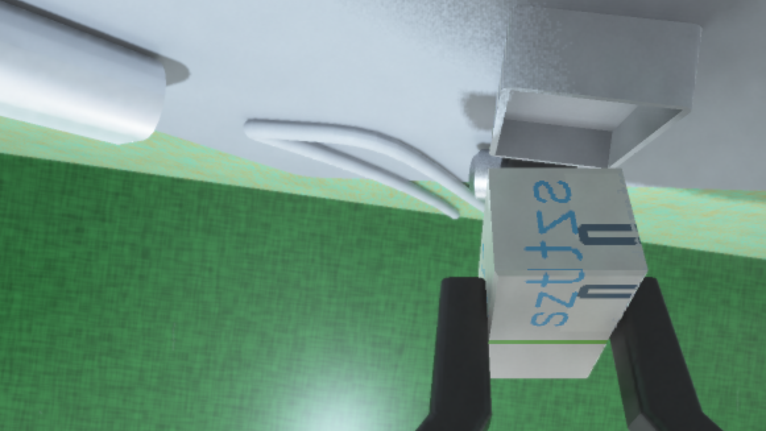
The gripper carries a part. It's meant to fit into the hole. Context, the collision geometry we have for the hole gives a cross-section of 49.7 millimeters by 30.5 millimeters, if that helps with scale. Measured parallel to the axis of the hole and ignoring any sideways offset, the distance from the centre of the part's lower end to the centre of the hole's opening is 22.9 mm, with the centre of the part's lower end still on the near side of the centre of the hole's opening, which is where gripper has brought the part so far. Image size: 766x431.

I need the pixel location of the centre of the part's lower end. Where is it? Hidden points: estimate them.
(537, 237)
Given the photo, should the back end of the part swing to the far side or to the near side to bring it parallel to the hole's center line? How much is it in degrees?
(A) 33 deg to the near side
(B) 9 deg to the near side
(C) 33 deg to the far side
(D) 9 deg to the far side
C
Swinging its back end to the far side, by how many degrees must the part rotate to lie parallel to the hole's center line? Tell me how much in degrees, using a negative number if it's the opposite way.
33
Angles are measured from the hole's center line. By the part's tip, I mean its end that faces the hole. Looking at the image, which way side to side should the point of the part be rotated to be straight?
Right
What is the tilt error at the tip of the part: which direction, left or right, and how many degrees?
Left, 12°
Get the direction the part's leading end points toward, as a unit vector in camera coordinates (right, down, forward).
[0.00, -0.83, 0.56]
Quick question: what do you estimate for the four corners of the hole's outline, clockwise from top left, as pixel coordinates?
(510, 90), (683, 109), (607, 168), (495, 155)
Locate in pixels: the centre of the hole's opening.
(568, 137)
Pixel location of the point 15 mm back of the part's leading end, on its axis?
(544, 293)
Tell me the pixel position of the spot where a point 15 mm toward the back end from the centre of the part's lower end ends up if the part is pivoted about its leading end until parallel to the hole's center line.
(529, 302)
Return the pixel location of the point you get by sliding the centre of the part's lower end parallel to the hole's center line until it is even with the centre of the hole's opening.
(550, 137)
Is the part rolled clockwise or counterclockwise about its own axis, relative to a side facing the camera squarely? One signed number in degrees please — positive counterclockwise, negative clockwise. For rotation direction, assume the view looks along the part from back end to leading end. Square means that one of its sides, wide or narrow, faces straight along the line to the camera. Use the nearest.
-12
